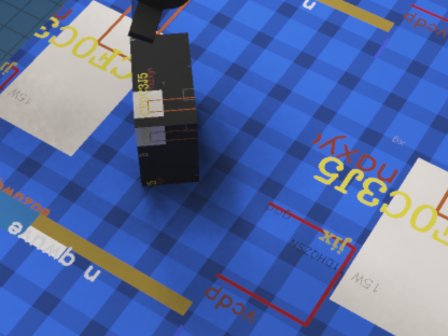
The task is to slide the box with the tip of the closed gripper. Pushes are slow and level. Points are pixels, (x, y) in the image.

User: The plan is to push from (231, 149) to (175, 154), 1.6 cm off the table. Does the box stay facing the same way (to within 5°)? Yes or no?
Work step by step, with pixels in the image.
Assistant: In the image, it goes mostly left.
The center of mass is at (164, 109). Projected to the push's height, it's at (166, 128).
The push's line passes below the center of mass.
Pushing left, below the center of mass, turns it clockwise.
Answer: No
